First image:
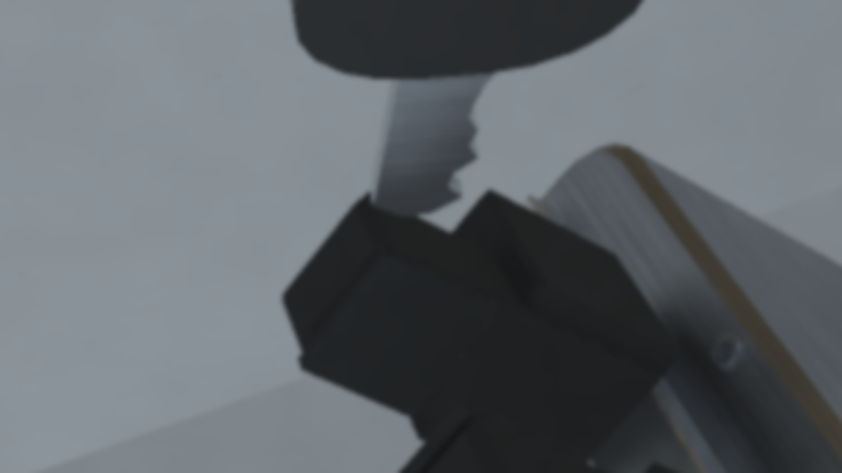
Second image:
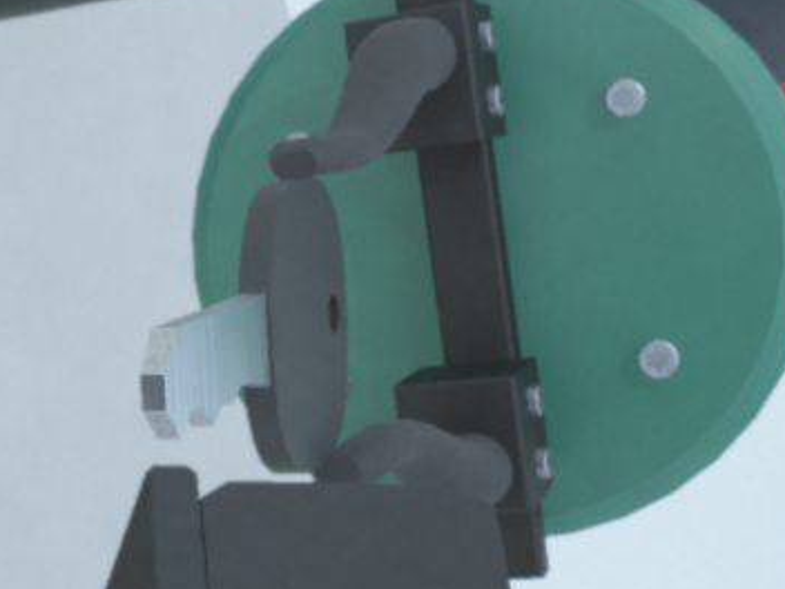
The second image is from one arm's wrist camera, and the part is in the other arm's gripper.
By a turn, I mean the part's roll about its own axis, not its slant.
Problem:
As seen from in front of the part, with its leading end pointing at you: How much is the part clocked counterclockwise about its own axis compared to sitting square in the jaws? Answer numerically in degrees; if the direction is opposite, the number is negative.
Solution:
-5
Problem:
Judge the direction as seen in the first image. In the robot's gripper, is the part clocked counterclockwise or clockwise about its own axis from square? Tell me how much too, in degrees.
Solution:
Counterclockwise, 5°
